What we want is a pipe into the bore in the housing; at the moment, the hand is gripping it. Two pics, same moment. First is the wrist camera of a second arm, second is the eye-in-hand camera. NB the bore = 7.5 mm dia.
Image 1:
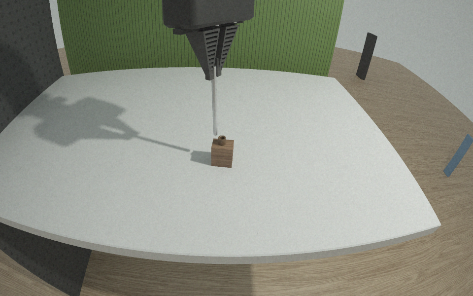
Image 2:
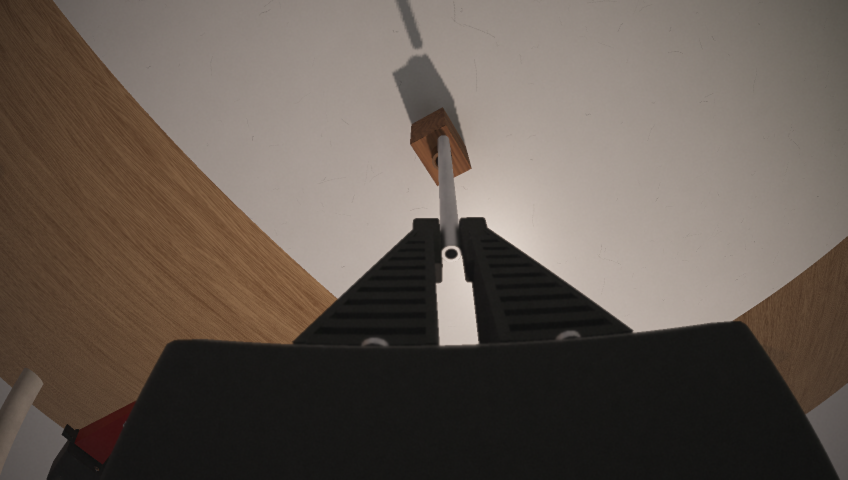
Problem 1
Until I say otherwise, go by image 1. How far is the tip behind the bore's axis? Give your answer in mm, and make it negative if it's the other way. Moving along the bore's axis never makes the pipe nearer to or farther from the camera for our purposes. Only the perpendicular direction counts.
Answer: +7.8
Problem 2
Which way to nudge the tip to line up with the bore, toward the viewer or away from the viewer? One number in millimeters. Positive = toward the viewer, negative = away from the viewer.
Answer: +7.8
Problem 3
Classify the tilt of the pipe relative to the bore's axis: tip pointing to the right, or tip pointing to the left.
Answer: right
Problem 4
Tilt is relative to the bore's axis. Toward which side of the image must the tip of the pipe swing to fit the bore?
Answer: Left
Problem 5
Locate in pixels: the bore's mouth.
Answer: [222, 137]
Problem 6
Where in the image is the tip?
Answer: [215, 134]
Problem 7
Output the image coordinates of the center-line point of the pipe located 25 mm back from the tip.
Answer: [215, 120]
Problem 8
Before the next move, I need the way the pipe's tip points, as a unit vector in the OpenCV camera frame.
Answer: [-0.02, 0.76, 0.65]
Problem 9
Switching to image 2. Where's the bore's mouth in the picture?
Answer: [442, 161]
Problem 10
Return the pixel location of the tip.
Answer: [443, 140]
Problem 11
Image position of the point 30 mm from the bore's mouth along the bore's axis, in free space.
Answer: [445, 185]
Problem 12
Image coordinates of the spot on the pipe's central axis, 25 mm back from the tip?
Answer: [444, 157]
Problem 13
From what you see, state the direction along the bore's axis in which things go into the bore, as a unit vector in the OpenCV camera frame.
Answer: [-0.01, -0.58, 0.82]
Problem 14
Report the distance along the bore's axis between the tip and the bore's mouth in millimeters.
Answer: 0.3 mm
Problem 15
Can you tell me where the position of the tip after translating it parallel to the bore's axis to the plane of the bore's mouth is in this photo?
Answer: [443, 140]
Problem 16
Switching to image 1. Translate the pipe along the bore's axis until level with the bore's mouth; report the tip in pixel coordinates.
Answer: [215, 134]
